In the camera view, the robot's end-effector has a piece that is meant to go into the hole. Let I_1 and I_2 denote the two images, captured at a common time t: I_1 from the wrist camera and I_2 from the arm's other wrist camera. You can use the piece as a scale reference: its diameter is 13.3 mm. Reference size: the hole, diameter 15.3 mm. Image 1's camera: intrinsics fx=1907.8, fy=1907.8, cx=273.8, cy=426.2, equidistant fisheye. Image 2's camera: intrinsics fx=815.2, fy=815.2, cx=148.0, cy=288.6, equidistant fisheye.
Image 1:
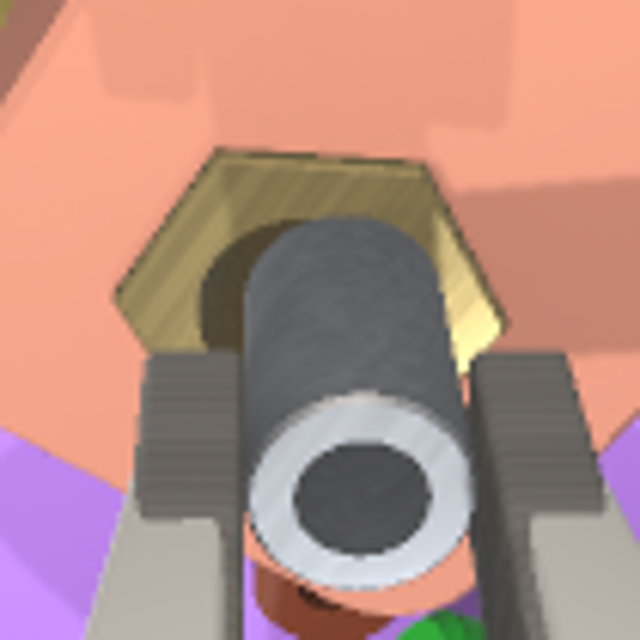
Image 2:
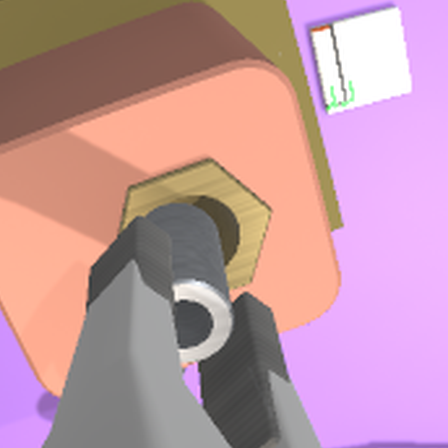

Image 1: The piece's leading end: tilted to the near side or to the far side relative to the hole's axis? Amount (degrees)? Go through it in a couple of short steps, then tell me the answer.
If it were straight, the piece would be seen about 33° from end-on
It's seen about 28° from end-on
Its back end leans 33 - 28 = 5° to the near side, so its leading end points to the far side
Answer: Far side, 5 deg

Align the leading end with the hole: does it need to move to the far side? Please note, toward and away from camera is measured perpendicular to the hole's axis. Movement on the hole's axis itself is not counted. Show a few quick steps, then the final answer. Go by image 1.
Image 1: leading end at (344, 305), hole at (309, 316)
Image 2: leading end at (176, 241), hole at (193, 239)
Let g be the gap along the axis, d the offset away from image 1's camera, and s the offset to the right in image 1
s ≈ 2.3 mm
In image 1 it looks -0.9 mm out along the axis: 0.55 g + 0.84 d - 0.01 s = -0.9
In image 2 it looks -0.6 mm out along the axis: 0.47 g - 0.43 d - 0.77 s = -0.6
Solving: g = 1.0 mm, d = -1.7 mm
Answer: Yes

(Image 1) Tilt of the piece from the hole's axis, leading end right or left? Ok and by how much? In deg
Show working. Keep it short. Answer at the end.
Leading end at (344, 305)
20 mm back along its center line: (359, 467)
If it were straight, that would be at (334, 492)
The difference has a component of 22.6 px right
At about 17.32 px/mm, that's 22.6 / 17.32 = 1.3 mm
Its back end leans asin(1.3 / 20) = 4° that way, so its leading end points left
Answer: Left, 4 deg

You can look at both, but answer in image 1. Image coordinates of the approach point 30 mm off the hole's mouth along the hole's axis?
(286, 615)

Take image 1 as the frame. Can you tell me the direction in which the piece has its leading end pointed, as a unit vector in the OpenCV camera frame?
[-0.01, -0.52, 0.85]

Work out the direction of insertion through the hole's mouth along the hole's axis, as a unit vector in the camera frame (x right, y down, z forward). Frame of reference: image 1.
[0.06, -0.59, 0.80]

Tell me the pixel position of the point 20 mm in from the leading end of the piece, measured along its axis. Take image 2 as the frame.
(182, 311)

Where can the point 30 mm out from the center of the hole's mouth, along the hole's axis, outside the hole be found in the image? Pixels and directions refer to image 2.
(232, 345)

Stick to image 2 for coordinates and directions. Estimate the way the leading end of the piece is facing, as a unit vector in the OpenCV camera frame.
[-0.01, -0.52, 0.85]

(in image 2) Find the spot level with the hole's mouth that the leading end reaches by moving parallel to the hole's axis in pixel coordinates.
(175, 238)

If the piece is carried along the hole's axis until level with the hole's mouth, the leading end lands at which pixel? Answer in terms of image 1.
(344, 298)
